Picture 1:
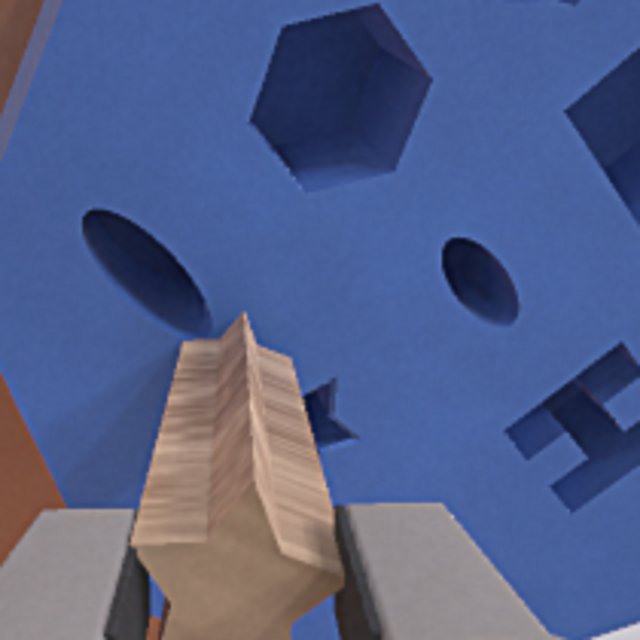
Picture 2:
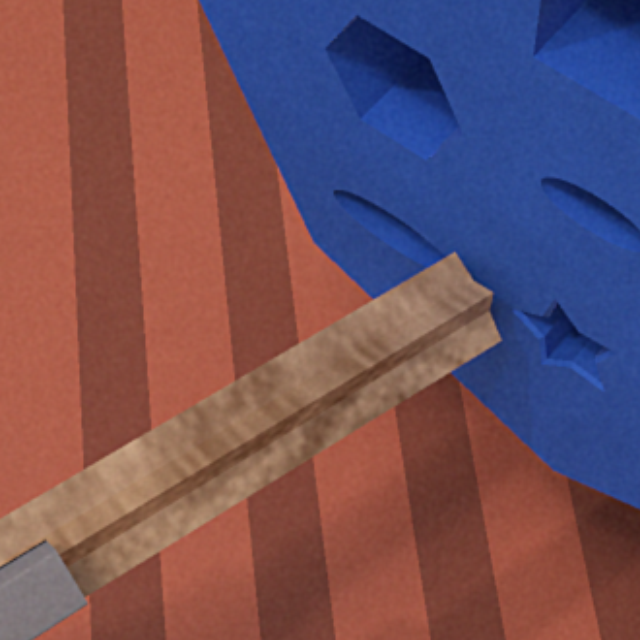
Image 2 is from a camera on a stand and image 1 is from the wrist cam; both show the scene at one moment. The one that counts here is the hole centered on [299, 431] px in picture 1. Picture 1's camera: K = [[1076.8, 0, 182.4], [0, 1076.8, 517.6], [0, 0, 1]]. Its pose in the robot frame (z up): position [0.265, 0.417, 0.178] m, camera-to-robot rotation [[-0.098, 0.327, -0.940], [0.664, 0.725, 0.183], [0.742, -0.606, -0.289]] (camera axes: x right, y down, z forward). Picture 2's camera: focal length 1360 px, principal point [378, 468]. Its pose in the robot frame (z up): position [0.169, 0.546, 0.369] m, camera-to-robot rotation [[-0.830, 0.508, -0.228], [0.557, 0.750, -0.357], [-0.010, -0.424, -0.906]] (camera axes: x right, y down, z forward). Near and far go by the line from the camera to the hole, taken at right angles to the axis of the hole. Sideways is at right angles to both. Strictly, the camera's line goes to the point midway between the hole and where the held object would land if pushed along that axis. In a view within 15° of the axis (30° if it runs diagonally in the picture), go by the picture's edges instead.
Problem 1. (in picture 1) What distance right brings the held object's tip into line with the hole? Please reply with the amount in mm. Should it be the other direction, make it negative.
+6.6
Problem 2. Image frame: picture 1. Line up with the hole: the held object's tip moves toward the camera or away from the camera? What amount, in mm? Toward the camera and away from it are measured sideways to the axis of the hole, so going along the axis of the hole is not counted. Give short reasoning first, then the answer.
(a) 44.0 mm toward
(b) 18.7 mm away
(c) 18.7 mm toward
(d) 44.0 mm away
Picture 1: tip at [234, 367], hole at [299, 431]
Picture 2: tip at [471, 298], hole at [564, 343]
Let g be the gap along the axis, d the offset away from picture 1's camera, and s the offset to the right in picture 1
s ≈ -6.6 mm
In picture 1 it looks -14.9 mm out along the axis: 0.51 g + 0.86 d + 0.03 s = -14.9
In picture 2 it looks 4.6 mm out along the axis: 0.88 g + 0.05 d - 0.47 s = 4.6
Solving: g = 2.8 mm, d = -18.7 mm
So: b
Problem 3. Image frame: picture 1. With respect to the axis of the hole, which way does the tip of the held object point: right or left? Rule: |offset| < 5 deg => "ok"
ok
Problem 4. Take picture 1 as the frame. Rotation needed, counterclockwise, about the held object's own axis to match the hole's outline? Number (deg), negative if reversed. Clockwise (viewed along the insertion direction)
-21
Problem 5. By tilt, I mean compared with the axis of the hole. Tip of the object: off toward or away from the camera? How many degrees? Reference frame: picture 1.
Away, 16°
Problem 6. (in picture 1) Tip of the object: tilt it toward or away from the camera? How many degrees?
Toward, 16°
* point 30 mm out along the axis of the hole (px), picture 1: [335, 517]
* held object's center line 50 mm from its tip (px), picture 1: [234, 439]
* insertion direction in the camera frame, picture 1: [-0.11, -0.53, 0.84]
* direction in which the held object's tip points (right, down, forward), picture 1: [0.04, -0.32, 0.95]
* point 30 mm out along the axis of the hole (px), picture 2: [469, 456]
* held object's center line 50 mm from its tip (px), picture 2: [254, 429]
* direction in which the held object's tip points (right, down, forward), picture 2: [0.81, -0.51, 0.28]
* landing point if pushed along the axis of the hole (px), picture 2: [480, 288]
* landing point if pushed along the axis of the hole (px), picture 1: [231, 360]
